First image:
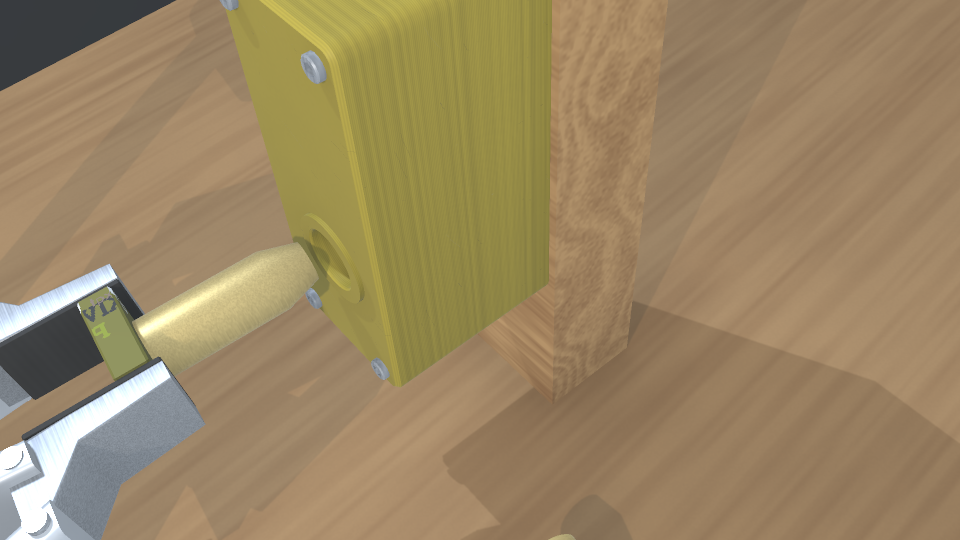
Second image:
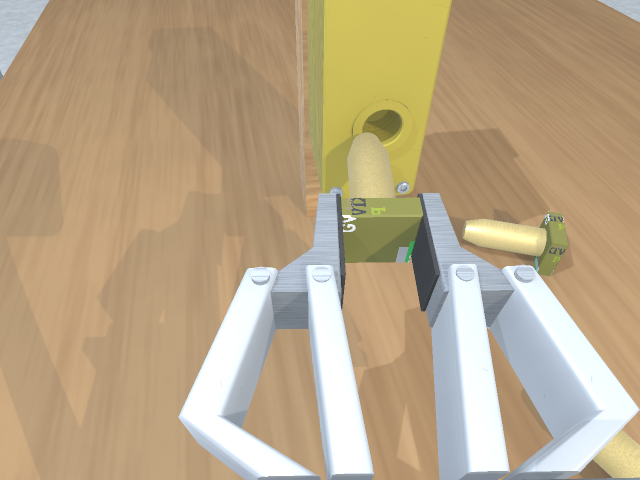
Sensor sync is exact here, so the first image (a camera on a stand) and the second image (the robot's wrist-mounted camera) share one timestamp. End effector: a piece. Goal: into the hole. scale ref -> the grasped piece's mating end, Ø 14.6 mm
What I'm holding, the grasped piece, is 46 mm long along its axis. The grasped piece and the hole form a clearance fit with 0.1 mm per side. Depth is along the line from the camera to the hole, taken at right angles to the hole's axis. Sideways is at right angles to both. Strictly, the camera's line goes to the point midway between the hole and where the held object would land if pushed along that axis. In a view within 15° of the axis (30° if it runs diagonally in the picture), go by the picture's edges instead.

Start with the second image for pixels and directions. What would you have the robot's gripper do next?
Tilt the piece's back end 8.2° right and 2.3° closer to the camera, pivoting on its leading end. Move the piece 8 mm right and 1 mm closer to the camera. Then slide it straight in.
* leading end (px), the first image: [307, 260]
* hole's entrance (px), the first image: [329, 260]
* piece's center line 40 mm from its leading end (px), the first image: [143, 354]
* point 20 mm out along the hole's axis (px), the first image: [250, 308]
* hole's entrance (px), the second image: [382, 128]
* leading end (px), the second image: [365, 143]
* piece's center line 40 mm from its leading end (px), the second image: [376, 226]
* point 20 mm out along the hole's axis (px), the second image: [396, 161]
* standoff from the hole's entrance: 2 mm
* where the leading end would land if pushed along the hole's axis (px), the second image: [364, 139]
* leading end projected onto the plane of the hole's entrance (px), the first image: [316, 255]
